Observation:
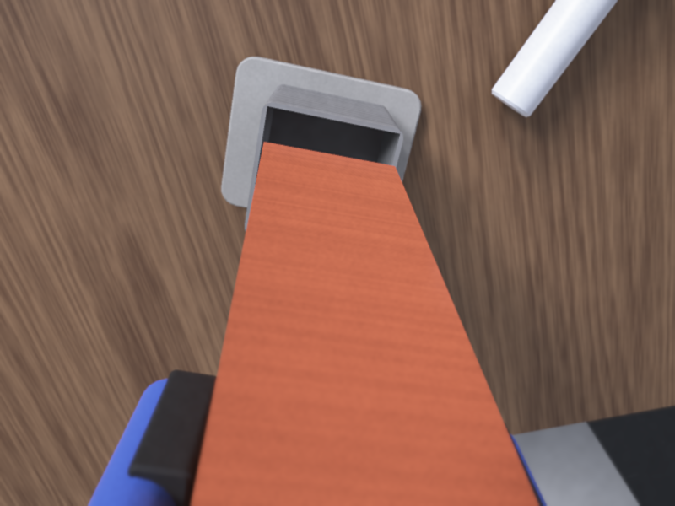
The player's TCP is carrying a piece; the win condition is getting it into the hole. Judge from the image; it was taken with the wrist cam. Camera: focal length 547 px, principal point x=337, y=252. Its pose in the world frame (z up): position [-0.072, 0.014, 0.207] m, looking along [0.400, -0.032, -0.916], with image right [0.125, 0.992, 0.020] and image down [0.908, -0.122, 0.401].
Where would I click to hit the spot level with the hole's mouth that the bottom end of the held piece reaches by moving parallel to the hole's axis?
x=318, y=198
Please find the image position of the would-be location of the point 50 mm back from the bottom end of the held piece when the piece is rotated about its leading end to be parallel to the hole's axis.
x=314, y=296
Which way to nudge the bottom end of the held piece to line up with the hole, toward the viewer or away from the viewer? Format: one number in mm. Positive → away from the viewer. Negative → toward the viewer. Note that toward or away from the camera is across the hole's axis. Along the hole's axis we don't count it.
-4.4
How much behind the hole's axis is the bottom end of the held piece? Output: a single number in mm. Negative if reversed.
+4.4
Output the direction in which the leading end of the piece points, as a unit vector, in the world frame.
[-0.10, -0.02, -0.99]
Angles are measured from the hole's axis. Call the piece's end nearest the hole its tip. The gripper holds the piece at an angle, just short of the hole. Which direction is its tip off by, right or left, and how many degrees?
Left, 2 degrees
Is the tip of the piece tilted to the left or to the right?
The tip is tilted to the left.
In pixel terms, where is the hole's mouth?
x=321, y=184
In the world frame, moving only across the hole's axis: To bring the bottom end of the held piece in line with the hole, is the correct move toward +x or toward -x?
-x
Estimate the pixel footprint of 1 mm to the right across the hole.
3.3
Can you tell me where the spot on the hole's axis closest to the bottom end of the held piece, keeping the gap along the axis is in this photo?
x=321, y=197
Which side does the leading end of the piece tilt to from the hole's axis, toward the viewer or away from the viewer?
Toward
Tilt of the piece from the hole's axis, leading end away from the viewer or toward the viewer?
Toward
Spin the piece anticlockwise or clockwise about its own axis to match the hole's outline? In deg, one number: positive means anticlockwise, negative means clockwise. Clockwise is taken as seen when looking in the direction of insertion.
0
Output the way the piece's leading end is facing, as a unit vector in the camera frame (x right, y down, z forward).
[-0.06, -0.49, 0.87]
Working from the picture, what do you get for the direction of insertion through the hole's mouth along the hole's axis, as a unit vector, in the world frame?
[0.00, 0.00, -1.00]
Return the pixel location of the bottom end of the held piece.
x=317, y=212
